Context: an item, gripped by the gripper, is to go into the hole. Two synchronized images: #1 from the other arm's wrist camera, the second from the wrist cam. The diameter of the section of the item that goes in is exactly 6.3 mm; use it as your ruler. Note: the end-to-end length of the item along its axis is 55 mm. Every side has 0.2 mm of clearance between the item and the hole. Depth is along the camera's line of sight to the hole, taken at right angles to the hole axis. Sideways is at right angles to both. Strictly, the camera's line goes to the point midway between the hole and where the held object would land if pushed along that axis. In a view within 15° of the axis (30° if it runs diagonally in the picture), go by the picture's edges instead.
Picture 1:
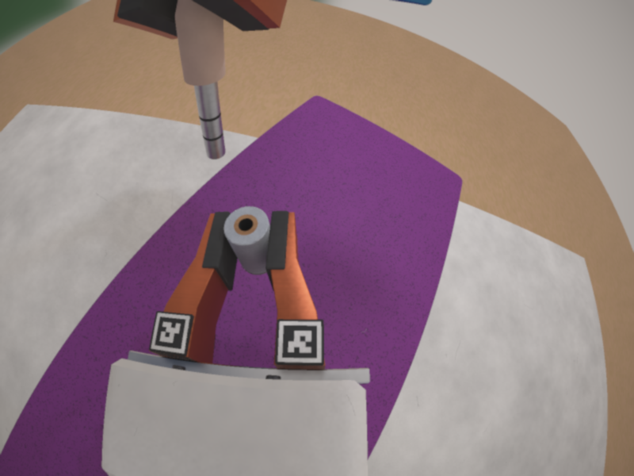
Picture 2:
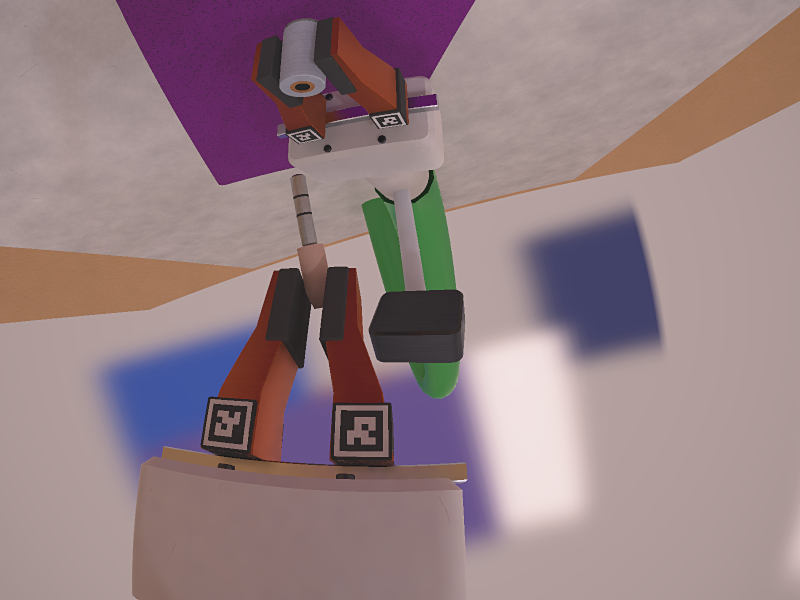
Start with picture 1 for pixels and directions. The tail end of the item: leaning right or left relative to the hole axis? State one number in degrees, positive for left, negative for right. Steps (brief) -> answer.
Tip at (216, 154)
30 mm back along its center line: (204, 74)
If it were straight, that would be at (190, 74)
The difference has a component of 13.7 px right
At about 3.88 px/mm, that's 13.7 / 3.88 = 3.5 mm
Its tail end leans asin(3.5 / 30) = 7° that way, so its tip points left
Answer: -7
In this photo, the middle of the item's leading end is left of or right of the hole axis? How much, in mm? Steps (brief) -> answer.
Tip at (216, 154), hole at (245, 224)
Gap along the axis ≈ 41.7 mm
Pushed straight in, it lands at (242, 223)
Its miss has a component of 2.6 px left
Scale that way ≈ 2.26 px/mm
Offset = 2.6 / 2.26 = 1.2 mm
Answer: 1.2 mm left
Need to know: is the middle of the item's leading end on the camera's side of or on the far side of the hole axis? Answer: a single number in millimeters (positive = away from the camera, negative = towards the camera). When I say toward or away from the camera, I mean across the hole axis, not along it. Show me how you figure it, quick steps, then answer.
Picture 1: tip at (216, 154), hole at (245, 224)
Picture 2: tip at (297, 175), hole at (302, 86)
Let g be the gap along the axis, d the offset away from picture 1's camera, and s the offset to the right in picture 1
s ≈ -1.2 mm
In picture 1 it looks 25.2 mm out along the axis: 0.58 g + 0.81 d + 0.01 s = 25.2
In picture 2 it looks 36.3 mm out along the axis: 0.87 g - 0.29 d - 0.41 s = 36.3
Solving: g = 41.6 mm, d = 1.3 mm
Answer: 1.3
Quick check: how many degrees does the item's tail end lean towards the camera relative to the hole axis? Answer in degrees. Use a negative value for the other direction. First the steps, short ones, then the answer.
Tip at (216, 154)
30 mm back along its center line: (204, 74)
If it were straight, that would be at (190, 74)
The difference has a component of 4.1 px towards the camera
At about 1.42 px/mm, that's 4.1 / 1.42 = 2.9 mm
Its tail end leans asin(2.9 / 30) = 6° that way, so its tip points away from the camera
Answer: 6
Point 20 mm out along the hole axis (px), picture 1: (235, 196)
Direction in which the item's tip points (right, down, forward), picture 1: [-0.15, 0.46, 0.87]
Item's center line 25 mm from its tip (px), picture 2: (307, 234)
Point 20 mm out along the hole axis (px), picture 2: (301, 127)
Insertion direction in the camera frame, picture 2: [-0.05, -1.00, -0.08]
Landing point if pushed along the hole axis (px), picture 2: (298, 87)
